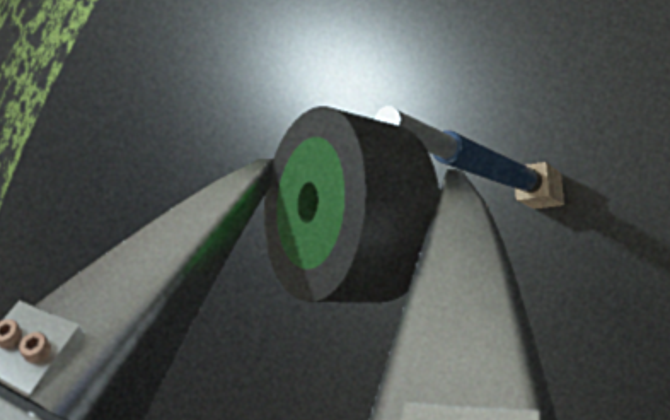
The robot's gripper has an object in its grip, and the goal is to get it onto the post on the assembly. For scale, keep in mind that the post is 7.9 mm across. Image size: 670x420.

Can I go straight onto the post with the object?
No. Tilt the object's rear end 5.5° up in the image and 19.6° toward the camera, pivoting on its leading end. Move the object 22.8 mm up in the image and 11.0 mm away from the camera. Then slide it straight on.
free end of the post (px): [386, 120]
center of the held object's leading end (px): [381, 212]
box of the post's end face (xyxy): [374, 106, 399, 135]
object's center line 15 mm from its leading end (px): [329, 205]
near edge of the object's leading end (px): [439, 239]
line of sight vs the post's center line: 34.4°
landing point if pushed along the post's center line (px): [396, 215]
